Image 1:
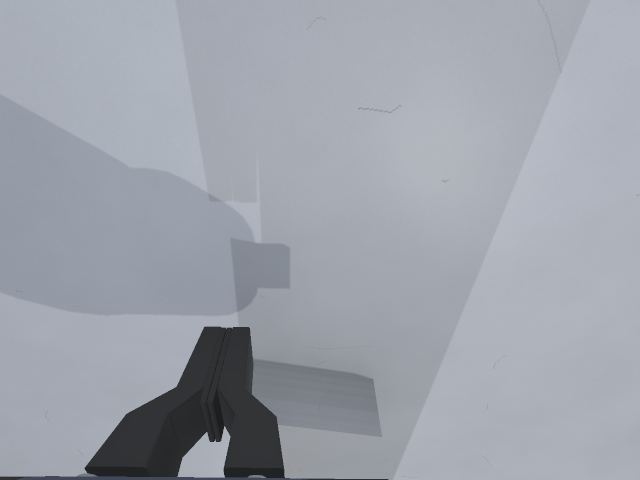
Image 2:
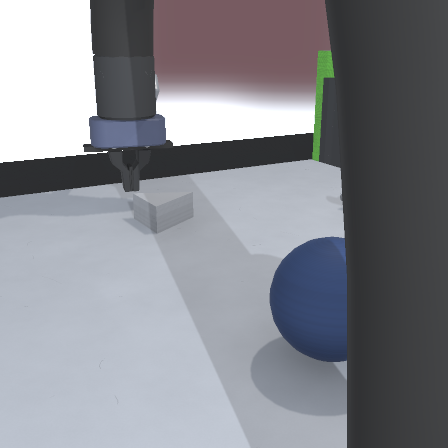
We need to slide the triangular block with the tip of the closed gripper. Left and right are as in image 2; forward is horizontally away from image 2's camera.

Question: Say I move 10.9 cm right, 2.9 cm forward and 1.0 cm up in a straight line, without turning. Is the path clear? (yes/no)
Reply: yes
